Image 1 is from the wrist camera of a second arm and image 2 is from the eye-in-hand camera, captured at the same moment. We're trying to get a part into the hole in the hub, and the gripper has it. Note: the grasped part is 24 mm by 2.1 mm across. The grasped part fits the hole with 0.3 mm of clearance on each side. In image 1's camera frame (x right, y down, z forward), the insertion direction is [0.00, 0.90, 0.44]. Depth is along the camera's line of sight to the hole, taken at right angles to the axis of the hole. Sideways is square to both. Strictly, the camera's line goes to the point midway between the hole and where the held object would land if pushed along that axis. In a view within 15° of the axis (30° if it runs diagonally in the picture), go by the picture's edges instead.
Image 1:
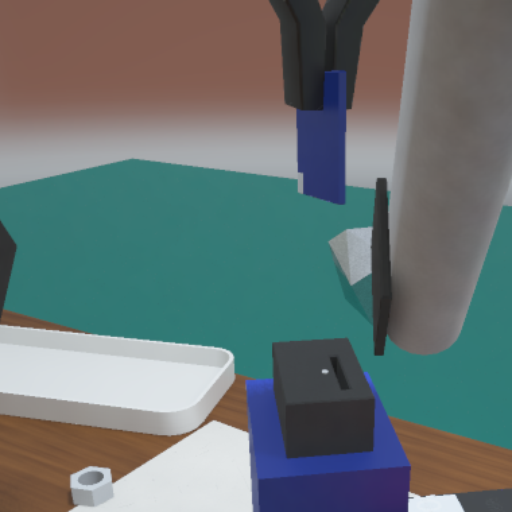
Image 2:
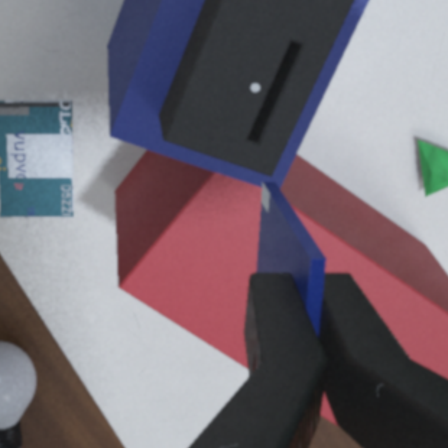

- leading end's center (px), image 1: (320, 198)
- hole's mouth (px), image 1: (339, 371)
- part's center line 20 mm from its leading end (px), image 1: (320, 120)
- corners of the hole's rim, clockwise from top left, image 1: (329, 355), (337, 355), (350, 388), (341, 389)
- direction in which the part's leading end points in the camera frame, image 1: [0.00, 0.93, 0.37]
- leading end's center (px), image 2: (263, 248)
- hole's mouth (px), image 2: (274, 93)
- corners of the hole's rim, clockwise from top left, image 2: (291, 41), (302, 45), (258, 144), (247, 140)
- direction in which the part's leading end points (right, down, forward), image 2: [0.00, -0.32, 0.95]
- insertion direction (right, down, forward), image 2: [0.03, -0.39, 0.92]
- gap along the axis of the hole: 59.2 mm
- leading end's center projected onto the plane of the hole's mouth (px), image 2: (220, 132)
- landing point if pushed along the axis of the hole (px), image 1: (321, 391)
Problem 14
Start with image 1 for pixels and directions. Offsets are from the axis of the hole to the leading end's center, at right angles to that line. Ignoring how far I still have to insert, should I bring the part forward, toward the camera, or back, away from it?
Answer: I should bring it back.
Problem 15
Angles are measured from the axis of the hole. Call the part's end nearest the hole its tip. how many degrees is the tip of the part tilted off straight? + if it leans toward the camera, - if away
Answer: +4°
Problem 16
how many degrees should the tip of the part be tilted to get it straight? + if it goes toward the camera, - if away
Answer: -4°
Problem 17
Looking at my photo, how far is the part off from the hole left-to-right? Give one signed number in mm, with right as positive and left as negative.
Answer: -5.7 mm
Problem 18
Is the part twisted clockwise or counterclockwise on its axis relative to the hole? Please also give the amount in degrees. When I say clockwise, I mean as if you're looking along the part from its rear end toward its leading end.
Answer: counterclockwise, 19 degrees
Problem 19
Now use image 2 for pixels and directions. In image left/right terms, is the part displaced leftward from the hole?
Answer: Yes
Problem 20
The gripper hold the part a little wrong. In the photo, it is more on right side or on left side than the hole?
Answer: Left side
